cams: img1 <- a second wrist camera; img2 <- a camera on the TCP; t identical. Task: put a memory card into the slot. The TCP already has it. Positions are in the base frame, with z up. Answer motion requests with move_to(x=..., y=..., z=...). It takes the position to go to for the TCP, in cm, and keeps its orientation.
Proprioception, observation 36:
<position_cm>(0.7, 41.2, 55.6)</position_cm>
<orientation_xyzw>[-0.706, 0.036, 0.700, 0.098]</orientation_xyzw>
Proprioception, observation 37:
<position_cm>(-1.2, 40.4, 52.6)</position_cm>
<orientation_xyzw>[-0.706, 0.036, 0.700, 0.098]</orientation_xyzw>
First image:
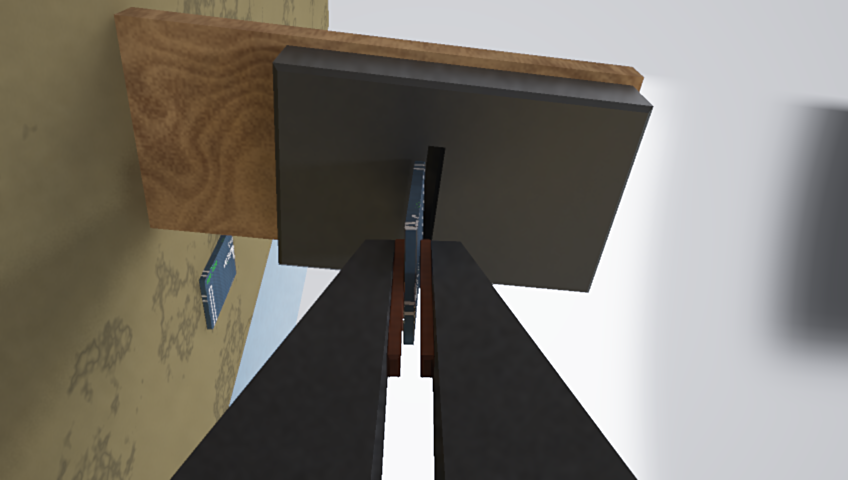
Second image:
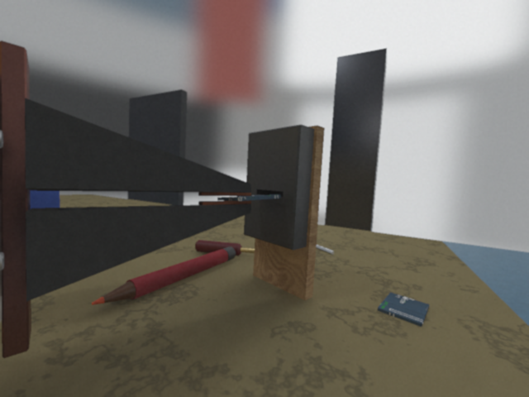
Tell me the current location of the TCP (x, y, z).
(-1.2, 40.4, 52.6)
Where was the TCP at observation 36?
(0.7, 41.2, 55.6)
